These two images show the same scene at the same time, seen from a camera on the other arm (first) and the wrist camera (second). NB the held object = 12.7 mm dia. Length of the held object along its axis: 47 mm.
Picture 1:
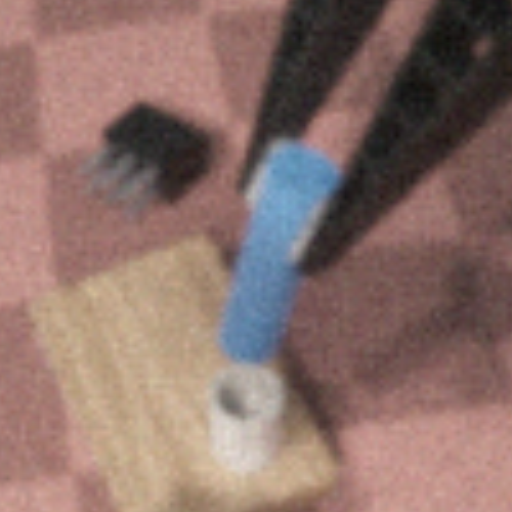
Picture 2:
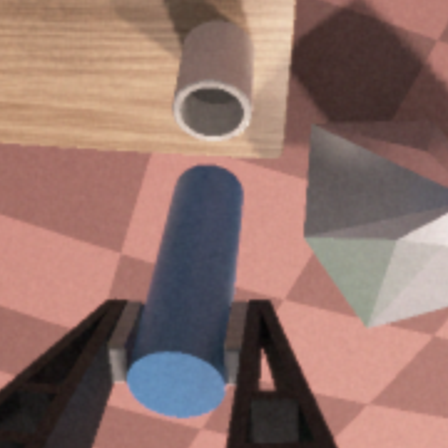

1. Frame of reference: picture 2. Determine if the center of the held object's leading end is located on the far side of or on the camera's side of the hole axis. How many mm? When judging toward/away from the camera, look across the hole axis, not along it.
0 mm

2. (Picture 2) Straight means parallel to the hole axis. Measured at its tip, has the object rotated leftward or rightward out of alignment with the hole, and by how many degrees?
Rightward, 2.4°

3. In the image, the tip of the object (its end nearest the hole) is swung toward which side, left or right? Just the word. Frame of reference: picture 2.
right

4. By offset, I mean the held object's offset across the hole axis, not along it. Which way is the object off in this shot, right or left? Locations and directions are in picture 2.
It's off to the right.

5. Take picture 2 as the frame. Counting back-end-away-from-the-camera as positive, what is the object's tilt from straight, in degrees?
-13.6 degrees

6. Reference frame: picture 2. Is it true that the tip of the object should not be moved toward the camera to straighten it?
No
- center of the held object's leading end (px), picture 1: [248, 340]
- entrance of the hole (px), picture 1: [245, 395]
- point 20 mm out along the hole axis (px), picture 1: [244, 346]
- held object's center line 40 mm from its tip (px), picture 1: [293, 199]
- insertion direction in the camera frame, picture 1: [-0.05, 0.39, 0.92]
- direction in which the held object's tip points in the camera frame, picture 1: [-0.25, 0.49, 0.84]
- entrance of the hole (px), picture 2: [211, 112]
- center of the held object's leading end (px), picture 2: [208, 194]
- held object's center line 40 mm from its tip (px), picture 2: [182, 348]
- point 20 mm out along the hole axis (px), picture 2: [203, 181]
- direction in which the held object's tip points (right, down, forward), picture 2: [0.01, -0.39, 0.92]
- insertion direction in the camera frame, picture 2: [0.00, -0.60, 0.80]
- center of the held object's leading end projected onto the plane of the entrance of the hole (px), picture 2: [217, 112]
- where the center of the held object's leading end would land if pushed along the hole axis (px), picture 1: [248, 398]

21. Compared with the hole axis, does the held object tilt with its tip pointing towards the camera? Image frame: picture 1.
yes
